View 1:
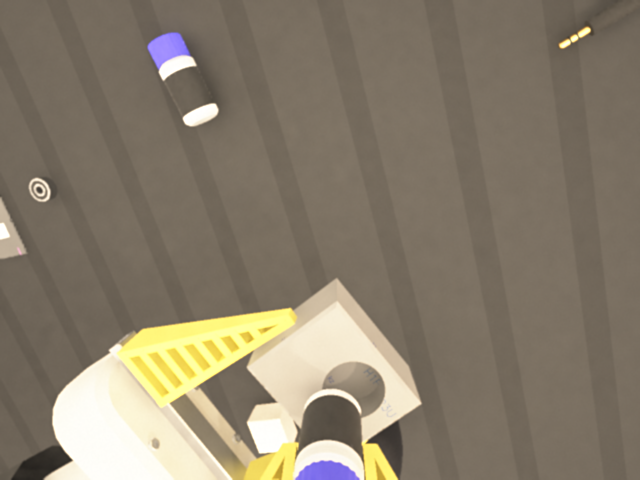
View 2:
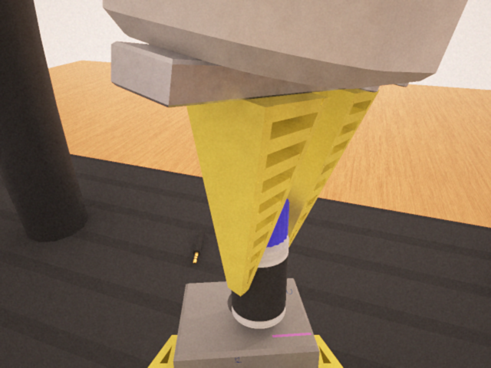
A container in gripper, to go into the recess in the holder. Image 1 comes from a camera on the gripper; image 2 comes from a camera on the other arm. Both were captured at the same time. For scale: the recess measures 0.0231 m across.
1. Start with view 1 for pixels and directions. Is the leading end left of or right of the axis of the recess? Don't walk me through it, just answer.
left
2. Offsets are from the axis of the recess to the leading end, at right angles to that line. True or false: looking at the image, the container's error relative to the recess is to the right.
False
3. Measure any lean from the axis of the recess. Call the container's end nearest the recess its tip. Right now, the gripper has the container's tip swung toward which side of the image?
Right
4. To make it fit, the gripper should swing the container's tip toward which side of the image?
Left
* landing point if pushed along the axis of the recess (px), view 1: (332, 406)
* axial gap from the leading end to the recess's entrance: 3.2 mm
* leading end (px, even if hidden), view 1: (332, 411)
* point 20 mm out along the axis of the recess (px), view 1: (356, 425)
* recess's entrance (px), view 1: (353, 390)
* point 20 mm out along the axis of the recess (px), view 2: (255, 259)
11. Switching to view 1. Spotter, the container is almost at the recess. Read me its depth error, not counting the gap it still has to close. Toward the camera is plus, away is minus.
-6.1 mm
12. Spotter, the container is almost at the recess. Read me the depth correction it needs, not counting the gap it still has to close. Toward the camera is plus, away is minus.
+6.1 mm
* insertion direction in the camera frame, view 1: [0.04, -0.20, 0.98]
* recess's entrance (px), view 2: (255, 301)
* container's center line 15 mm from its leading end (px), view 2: (258, 279)
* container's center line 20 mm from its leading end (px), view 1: (330, 451)
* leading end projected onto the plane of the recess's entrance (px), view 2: (258, 318)
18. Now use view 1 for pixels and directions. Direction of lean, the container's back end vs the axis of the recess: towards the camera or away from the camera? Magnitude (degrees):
2° away
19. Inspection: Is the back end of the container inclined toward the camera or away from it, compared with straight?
The back end is inclined 2° away from the camera.
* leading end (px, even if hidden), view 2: (258, 311)
